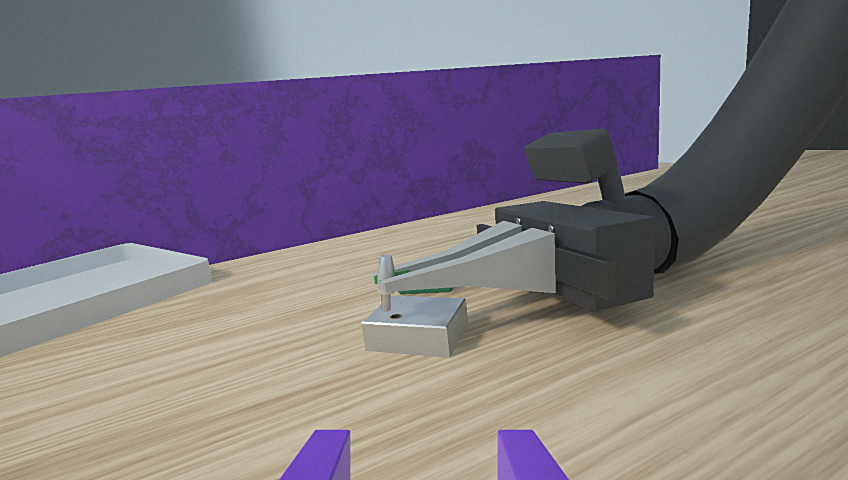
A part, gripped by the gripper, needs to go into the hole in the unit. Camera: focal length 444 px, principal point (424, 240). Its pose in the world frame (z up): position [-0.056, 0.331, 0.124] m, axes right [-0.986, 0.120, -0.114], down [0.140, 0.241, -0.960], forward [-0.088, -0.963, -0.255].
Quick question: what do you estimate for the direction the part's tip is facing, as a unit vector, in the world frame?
[0.13, -0.01, -0.99]
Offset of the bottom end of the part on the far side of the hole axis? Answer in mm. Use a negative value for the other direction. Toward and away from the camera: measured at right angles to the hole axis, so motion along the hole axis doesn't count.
-5.7
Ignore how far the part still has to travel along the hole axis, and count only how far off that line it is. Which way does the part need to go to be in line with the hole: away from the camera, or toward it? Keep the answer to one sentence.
It needs to go away from the camera.
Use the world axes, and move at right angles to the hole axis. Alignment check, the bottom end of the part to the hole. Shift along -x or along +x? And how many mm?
4.7 mm -x
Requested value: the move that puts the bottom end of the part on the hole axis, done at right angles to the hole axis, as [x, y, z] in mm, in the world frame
[-4.7, -5.8, 0.0]
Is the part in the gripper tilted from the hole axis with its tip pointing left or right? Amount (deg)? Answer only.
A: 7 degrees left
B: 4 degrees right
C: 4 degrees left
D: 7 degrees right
A
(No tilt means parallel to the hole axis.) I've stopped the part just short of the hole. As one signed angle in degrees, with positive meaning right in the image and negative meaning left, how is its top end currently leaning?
7°
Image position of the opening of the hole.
(395, 316)
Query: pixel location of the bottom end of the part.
(386, 310)
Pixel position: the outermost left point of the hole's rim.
(390, 317)
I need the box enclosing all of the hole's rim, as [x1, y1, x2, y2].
[390, 314, 400, 318]
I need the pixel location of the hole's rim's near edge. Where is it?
(396, 318)
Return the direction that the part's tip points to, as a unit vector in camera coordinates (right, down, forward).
[-0.02, 0.97, 0.25]
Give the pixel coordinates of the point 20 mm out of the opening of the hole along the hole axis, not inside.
(391, 283)
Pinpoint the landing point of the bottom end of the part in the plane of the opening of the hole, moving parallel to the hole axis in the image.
(387, 321)
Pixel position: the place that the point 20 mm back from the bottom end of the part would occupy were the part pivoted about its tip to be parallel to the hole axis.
(381, 276)
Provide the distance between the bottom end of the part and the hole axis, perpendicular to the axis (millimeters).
7.5
